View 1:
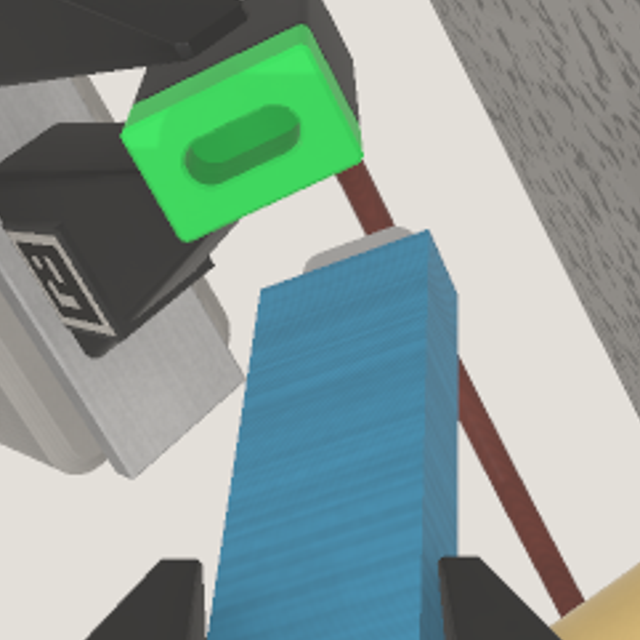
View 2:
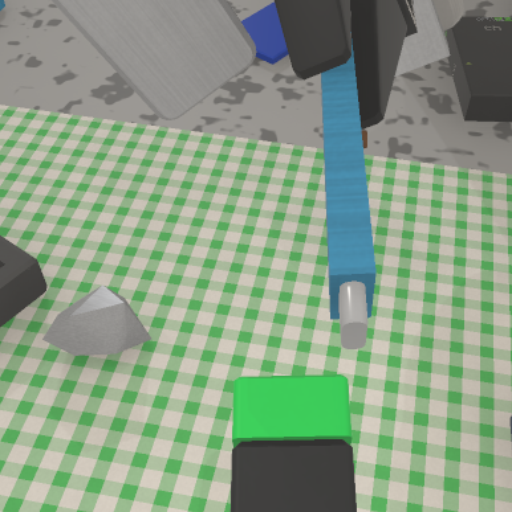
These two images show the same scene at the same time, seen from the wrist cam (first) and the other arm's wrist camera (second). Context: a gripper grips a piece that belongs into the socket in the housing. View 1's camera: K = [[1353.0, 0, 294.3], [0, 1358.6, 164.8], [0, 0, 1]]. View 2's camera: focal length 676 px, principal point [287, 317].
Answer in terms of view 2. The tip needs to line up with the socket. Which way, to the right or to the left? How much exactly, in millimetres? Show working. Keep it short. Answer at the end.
Tip at [354, 336], socket at [291, 406]
Gap along the axis ≈ 12.0 mm
Pushed straight in, it lands at [360, 425]
Its miss has a component of 68.4 px to the right
Scale that way ≈ 8.74 px/mm
Offset = 68.4 / 8.74 = 7.8 mm
Final answer: 7.8 mm left
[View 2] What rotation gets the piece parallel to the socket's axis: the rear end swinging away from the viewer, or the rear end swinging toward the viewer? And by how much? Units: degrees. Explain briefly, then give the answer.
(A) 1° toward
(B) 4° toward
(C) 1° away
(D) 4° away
Tip at [354, 336]
30 mm back along its center line: [341, 148]
If it were straight, that would be at [341, 158]
The difference has a component of 11.0 px toward the viewer
At about 4.72 px/mm, that's 11.0 / 4.72 = 2.3 mm
Its rear end leans asin(2.3 / 30) = 4° that way, so its tip points away from the viewer
Final answer: D
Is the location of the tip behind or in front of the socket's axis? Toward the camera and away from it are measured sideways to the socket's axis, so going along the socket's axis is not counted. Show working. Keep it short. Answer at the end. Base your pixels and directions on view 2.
View 2: tip at [354, 336], socket at [291, 406]
View 1: tip at [361, 257], socket at [242, 147]
Let g be the gap along the axis, d the offset away from view 2's camera, and s the offset to the right in view 2
s ≈ 7.8 mm
In view 2 it looks 8.8 mm out along the axis: 0.93 g - 0.37 d + 0.02 s = 8.8
In view 1 it looks 10.0 mm across the axis (right is positive): 0.85 d + 0.52 s = 10.0
Solving: g = 12.1 mm, d = 7.0 mm
Final answer: behind
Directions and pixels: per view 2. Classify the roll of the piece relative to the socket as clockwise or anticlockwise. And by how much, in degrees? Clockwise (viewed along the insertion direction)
3° clockwise
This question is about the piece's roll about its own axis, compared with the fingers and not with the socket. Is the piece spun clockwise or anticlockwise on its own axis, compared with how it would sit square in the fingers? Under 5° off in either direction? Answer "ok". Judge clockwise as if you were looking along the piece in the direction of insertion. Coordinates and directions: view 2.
anticlockwise
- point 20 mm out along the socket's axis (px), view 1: [229, 248]
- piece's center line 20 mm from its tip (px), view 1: [350, 402]
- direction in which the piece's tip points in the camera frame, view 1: [0.08, -0.39, 0.92]
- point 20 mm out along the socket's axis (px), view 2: [288, 257]
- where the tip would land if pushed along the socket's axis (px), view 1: [356, 197]
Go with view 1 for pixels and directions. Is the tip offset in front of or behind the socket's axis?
behind
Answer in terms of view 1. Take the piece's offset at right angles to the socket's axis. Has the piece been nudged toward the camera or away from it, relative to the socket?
Away from it
